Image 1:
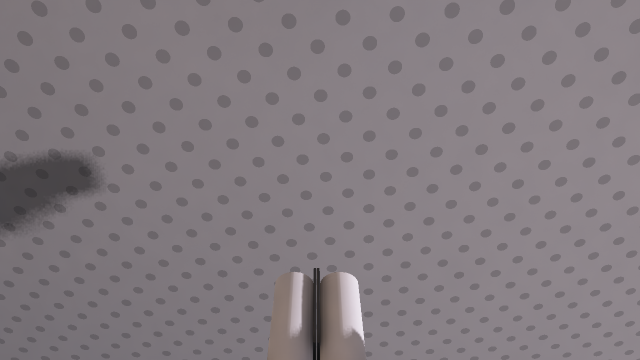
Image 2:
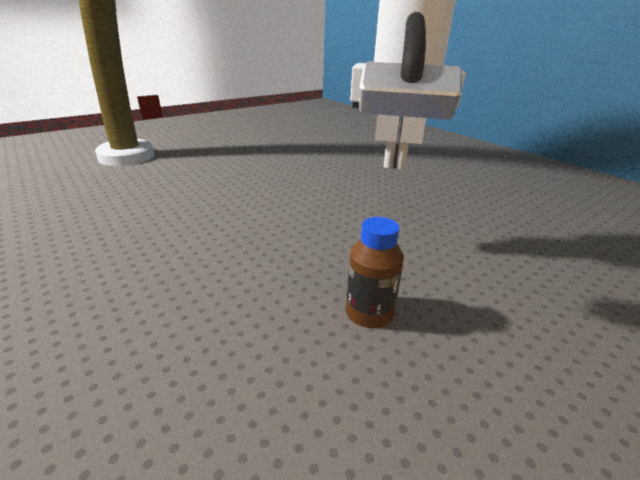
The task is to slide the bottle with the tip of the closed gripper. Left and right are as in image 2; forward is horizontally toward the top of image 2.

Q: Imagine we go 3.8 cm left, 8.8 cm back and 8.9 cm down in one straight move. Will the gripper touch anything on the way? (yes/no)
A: yes
